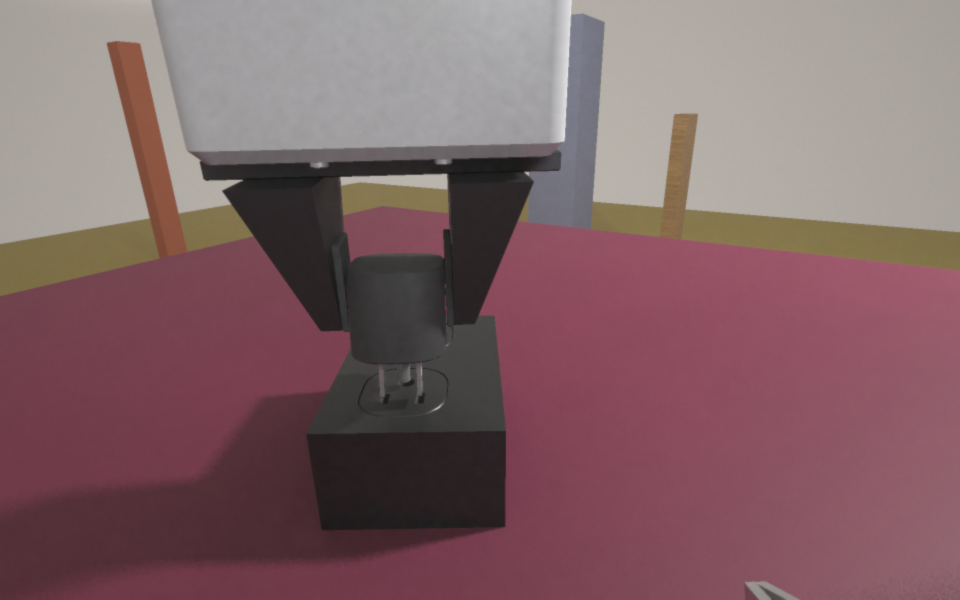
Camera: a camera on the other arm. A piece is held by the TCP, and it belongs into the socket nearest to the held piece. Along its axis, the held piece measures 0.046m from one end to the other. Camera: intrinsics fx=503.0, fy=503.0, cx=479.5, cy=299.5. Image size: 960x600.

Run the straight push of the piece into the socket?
No. Tilt the piece's back end 7° toward the camera, pivoting on its leading end. Twist it 4° clockwise, as seen from its back end. Shift the piece 0.6 mm right and 3.3 mm away from the camera. Then push it straight in.
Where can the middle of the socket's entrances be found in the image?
(404, 390)
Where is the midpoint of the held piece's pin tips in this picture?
(402, 387)
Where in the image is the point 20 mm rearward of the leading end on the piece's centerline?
(400, 334)
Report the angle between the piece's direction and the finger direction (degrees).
9°
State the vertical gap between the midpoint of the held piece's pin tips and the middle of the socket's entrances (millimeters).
3.2 mm
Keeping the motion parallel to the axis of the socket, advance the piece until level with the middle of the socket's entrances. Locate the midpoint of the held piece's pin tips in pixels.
(403, 395)
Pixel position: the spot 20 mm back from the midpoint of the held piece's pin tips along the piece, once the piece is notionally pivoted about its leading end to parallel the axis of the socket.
(399, 337)
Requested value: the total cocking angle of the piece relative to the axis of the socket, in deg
7°
